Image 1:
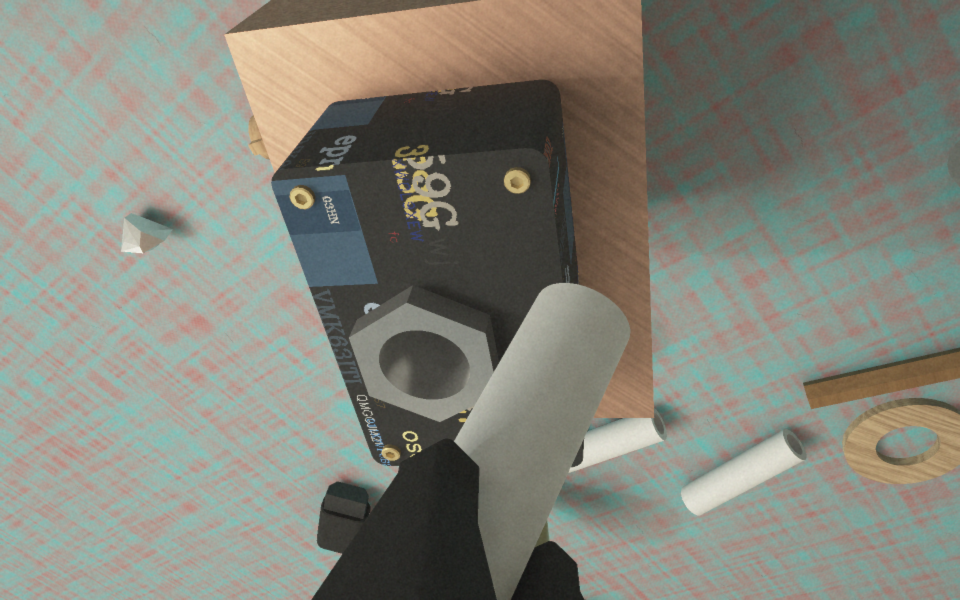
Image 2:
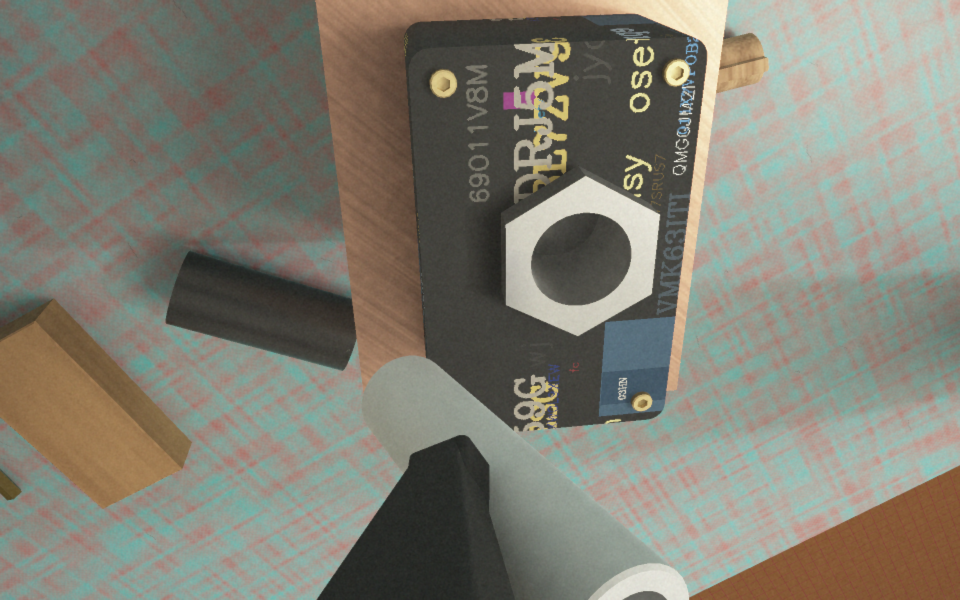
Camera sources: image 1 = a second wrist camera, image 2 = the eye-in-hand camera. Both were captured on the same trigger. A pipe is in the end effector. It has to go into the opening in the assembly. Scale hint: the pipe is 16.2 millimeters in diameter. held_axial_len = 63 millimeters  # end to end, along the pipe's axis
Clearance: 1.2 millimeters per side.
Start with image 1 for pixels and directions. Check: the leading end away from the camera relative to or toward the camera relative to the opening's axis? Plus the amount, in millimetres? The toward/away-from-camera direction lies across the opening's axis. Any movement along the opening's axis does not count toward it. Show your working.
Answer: Image 1: leading end at (582, 319), opening at (424, 366)
Image 2: leading end at (406, 399), opening at (581, 260)
Let g be the gap along the axis, d the offset away from image 1's camera, and s the offset to the right in image 1
s ≈ 26.0 mm
In image 1 it looks -14.7 mm out along the axis: 0.7 g + 0.71 d - 0.09 s = -14.7
In image 2 it looks 6.2 mm out along the axis: 0.49 g - 0.61 d - 0.63 s = 6.2
Solving: g = 11.0 mm, d = -28.2 mm
=> toward, 28.2 mm
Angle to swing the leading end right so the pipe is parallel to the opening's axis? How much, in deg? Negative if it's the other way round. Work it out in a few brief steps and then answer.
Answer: Leading end at (582, 319)
30 mm back along its center line: (502, 473)
If it were straight, that would be at (573, 463)
The difference has a component of 62.8 px left
At about 7.46 px/mm, that's 62.8 / 7.46 = 8.4 mm
Its tail end leans asin(8.4 / 30) = 16° that way, so its leading end points right
=> -16
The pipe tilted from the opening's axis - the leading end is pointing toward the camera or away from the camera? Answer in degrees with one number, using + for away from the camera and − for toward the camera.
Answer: -16
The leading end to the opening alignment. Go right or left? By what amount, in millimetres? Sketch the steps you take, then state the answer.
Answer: Leading end at (582, 319), opening at (424, 366)
Gap along the axis ≈ 10.9 mm
Pushed straight in, it lands at (584, 280)
Its miss has a component of 139.4 px right
Scale that way ≈ 5.36 px/mm
Offset = 139.4 / 5.36 = 26.0 mm
=> left, 26.0 mm
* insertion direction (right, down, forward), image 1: [0.15, -0.60, 0.78]
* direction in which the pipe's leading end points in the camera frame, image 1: [0.45, -0.70, 0.55]
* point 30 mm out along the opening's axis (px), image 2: (631, 349)
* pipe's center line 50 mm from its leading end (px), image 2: (560, 562)
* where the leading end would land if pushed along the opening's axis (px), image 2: (404, 365)
